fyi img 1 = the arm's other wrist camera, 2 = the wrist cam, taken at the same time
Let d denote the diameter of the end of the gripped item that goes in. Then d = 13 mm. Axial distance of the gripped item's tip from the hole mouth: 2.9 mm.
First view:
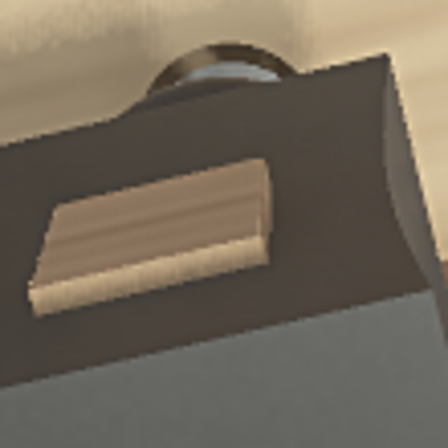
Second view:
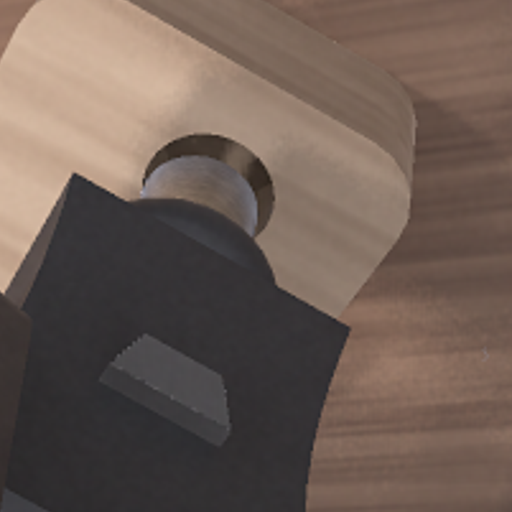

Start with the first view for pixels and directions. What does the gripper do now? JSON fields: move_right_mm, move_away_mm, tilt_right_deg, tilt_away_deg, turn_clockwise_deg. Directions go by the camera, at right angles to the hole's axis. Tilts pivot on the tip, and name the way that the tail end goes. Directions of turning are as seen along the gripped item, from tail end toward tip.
{"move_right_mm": -0.3, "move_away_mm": 0.3, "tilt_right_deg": 0, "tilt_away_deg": 0, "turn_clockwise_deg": 0}
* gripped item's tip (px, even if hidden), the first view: (232, 138)
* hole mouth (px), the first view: (229, 130)
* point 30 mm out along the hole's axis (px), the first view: (216, 273)
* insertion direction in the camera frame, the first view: [0.00, -0.29, 0.96]
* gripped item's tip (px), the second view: (199, 206)
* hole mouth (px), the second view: (207, 194)
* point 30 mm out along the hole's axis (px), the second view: (156, 345)
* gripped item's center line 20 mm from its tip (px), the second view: (165, 304)
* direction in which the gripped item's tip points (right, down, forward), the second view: [0.22, -0.50, 0.84]
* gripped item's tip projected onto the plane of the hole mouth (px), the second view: (203, 194)
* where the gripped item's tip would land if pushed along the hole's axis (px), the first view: (233, 126)
